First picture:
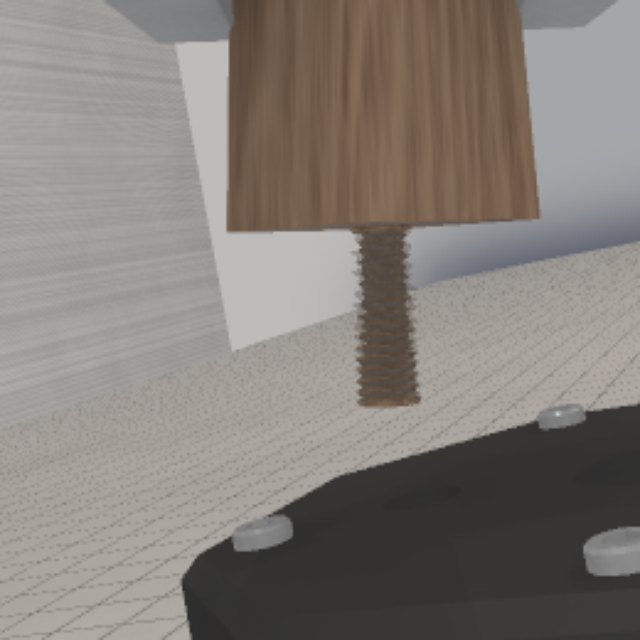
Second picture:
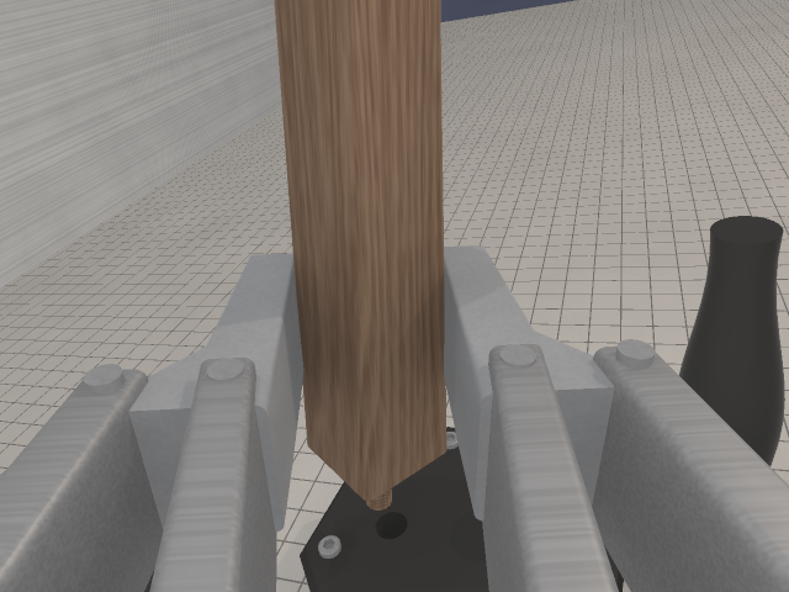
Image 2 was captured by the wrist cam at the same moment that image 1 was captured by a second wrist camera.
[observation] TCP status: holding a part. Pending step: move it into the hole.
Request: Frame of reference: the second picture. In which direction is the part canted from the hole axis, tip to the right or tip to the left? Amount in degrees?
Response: 9.3° left
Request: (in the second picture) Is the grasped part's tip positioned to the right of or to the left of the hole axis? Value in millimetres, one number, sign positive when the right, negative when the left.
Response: -1
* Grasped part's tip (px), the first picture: (389, 403)
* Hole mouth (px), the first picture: (421, 498)
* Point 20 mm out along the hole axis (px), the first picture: (376, 275)
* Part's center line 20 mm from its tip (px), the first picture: (379, 181)
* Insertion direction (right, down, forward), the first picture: [0.20, 0.97, -0.16]
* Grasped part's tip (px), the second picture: (378, 500)
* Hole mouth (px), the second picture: (391, 525)
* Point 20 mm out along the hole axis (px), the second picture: (373, 461)
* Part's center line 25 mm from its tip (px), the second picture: (374, 412)
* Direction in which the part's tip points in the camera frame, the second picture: [0.03, 0.87, 0.49]
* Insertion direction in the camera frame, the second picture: [0.19, 0.85, 0.49]
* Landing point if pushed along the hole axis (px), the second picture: (386, 526)
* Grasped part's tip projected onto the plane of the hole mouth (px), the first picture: (408, 501)
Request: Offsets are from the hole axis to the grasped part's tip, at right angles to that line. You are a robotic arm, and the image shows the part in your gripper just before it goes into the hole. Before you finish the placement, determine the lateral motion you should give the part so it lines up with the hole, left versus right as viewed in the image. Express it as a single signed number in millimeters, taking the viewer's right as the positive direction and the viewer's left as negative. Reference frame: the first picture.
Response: +1 mm
